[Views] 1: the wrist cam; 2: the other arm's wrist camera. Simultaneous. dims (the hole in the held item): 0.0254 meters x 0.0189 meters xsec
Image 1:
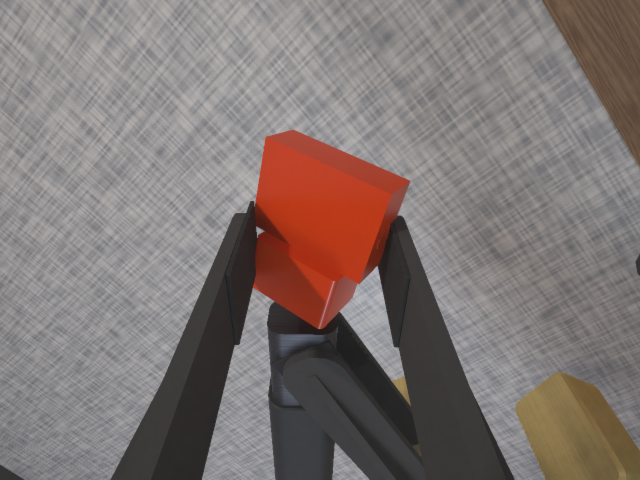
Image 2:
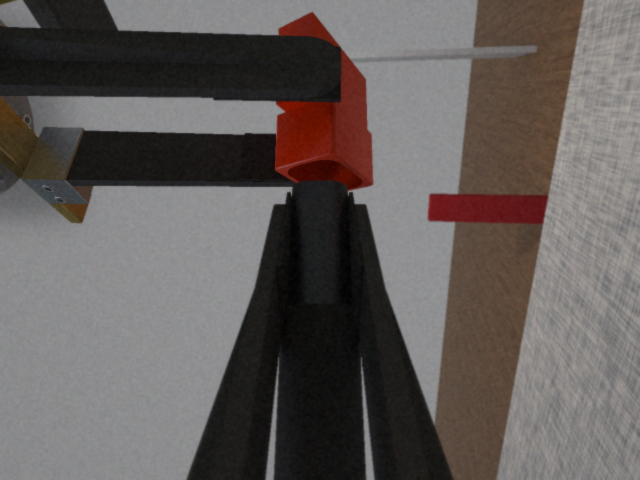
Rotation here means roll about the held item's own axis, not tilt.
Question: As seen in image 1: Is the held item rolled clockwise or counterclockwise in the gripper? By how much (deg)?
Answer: clockwise, 32 deg

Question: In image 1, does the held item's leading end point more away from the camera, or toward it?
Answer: away

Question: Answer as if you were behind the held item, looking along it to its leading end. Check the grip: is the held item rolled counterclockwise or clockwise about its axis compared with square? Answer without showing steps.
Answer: clockwise

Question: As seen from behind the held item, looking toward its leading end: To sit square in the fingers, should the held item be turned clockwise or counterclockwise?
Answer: counterclockwise
